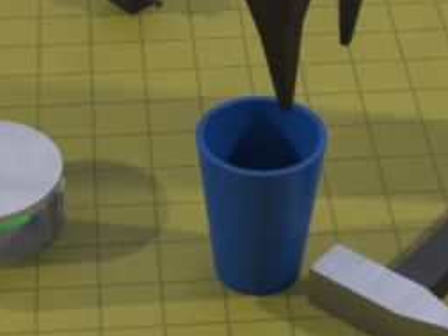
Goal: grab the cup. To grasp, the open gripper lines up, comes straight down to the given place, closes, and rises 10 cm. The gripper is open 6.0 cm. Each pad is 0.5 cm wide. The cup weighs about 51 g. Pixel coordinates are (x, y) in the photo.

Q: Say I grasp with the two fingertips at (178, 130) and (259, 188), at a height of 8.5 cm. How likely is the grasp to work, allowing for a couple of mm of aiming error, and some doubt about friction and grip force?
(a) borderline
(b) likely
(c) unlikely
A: c
